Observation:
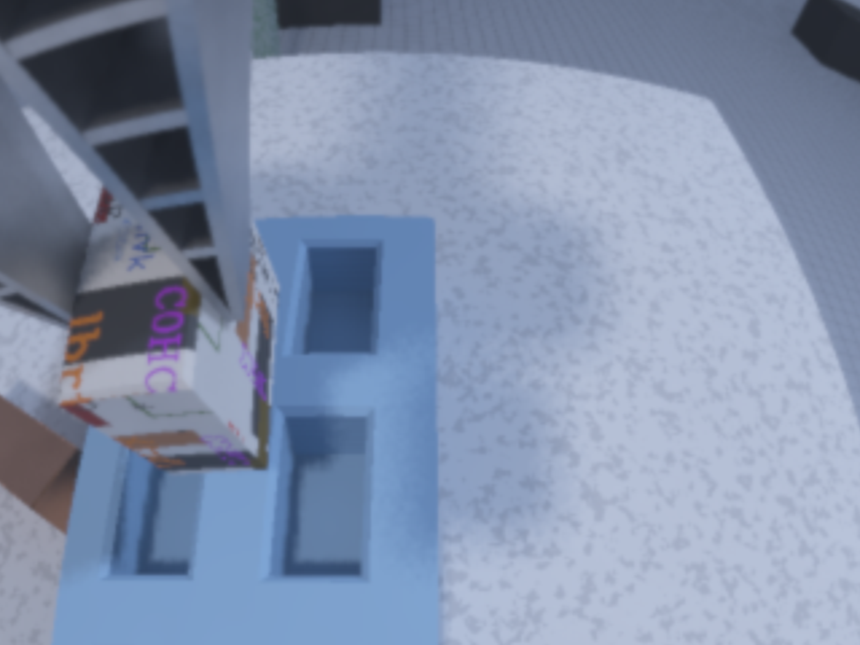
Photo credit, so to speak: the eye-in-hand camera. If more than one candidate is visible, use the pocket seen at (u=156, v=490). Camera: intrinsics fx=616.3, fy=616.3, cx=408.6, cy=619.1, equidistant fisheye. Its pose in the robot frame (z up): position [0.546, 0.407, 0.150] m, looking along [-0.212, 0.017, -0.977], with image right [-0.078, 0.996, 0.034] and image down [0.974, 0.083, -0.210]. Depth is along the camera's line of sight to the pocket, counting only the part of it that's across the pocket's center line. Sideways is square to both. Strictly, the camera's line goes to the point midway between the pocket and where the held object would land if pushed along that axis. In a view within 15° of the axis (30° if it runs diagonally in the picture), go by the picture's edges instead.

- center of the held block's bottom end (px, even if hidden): (226, 377)
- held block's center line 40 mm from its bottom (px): (145, 271)
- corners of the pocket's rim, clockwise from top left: (132, 419), (207, 414), (185, 572), (105, 572)
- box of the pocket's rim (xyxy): [105, 414, 207, 572]
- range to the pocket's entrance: 14.3 cm
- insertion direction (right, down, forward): [-0.03, 0.21, 0.98]
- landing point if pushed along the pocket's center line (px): (251, 440)
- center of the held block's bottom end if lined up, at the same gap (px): (112, 437)
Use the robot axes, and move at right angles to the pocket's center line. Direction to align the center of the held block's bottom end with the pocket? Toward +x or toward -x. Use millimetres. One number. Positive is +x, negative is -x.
13
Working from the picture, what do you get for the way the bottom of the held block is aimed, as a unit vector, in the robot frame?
[-0.21, 0.02, -0.98]
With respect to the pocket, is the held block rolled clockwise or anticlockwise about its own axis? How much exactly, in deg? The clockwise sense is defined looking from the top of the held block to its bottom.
anticlockwise, 1°
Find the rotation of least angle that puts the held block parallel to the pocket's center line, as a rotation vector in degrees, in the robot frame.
[-1, -12, 0]
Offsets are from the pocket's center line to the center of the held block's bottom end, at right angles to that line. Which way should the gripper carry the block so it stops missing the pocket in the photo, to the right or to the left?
It should carry it to the left.
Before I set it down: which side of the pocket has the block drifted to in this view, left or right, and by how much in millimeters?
Right, 24 millimeters
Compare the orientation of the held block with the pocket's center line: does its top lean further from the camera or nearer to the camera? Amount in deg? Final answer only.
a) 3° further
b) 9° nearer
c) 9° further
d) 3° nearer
b
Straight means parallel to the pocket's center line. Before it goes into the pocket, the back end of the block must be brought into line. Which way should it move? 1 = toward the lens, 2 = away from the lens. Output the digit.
2
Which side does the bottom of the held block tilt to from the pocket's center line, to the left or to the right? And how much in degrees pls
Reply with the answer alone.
right, 8°
